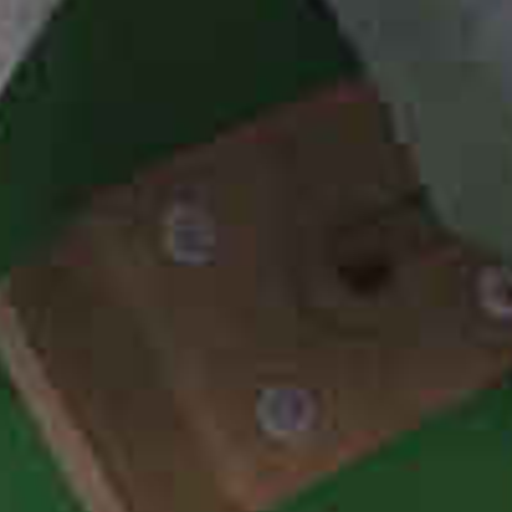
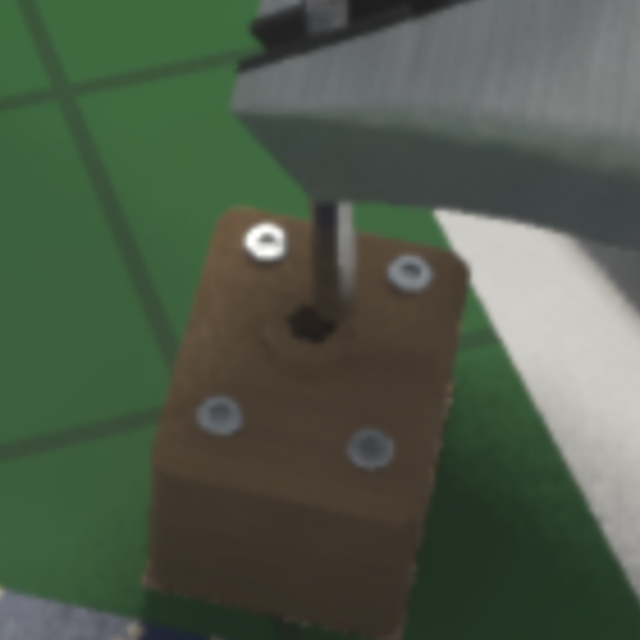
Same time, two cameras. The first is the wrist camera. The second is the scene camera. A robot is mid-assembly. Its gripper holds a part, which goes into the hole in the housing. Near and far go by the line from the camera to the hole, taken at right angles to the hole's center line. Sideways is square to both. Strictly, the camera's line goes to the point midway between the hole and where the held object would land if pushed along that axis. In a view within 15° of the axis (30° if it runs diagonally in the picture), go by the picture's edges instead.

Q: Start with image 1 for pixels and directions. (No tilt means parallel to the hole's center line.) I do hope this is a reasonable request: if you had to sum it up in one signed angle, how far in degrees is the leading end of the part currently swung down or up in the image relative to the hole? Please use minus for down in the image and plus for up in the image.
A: +5.3°
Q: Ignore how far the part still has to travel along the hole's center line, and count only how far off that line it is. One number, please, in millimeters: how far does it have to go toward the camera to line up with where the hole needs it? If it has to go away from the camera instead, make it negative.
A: -1.2 mm
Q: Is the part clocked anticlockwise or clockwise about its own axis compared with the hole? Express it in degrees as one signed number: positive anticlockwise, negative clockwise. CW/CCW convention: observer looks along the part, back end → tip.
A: 0.0
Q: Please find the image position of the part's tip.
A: (348, 245)
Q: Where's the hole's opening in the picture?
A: (368, 266)
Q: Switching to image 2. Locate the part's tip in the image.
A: (334, 307)
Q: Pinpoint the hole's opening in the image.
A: (311, 322)
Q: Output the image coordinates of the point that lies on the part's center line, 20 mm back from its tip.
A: (329, 164)
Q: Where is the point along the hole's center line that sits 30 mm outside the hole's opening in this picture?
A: (332, 113)
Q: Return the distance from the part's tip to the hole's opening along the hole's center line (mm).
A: 1.3
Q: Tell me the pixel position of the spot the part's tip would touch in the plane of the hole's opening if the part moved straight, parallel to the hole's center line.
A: (333, 315)
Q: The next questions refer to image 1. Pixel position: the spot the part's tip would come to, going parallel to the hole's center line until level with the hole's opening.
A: (340, 250)
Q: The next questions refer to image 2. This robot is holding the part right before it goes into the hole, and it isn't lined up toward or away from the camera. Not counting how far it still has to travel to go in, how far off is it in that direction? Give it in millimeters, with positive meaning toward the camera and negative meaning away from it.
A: -1.1 mm
